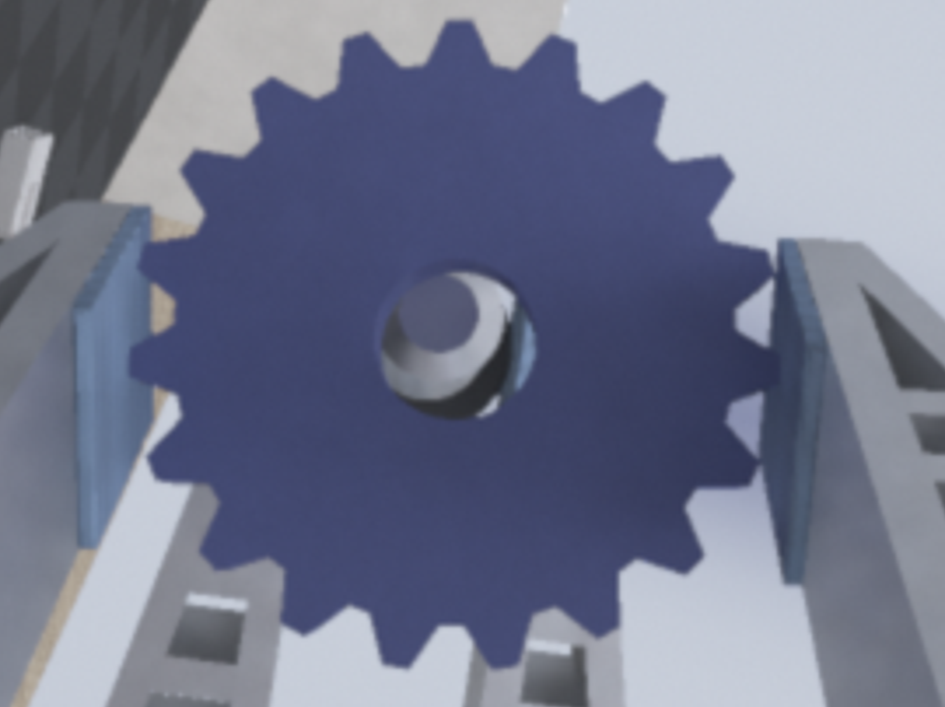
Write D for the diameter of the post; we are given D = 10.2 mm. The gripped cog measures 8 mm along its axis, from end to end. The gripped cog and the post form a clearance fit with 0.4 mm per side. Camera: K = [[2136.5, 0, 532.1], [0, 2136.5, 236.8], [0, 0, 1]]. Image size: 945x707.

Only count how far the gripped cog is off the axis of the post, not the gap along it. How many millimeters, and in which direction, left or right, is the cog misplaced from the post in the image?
1 mm, right
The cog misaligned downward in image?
Yes
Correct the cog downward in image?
No
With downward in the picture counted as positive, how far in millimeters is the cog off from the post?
+4 mm
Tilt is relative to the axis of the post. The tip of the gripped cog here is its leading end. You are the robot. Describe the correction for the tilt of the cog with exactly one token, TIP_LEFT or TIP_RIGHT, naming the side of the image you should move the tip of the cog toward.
TIP_LEFT
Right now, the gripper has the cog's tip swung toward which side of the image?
Right
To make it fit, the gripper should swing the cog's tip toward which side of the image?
Left
